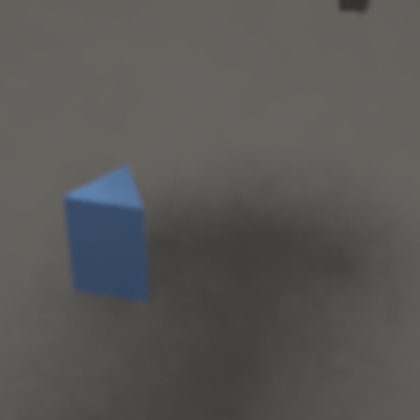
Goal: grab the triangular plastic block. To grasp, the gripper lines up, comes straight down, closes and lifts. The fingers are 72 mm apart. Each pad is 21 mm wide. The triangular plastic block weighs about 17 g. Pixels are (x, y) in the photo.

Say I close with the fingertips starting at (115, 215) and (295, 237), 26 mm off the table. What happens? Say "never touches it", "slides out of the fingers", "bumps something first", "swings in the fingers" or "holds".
bumps something first
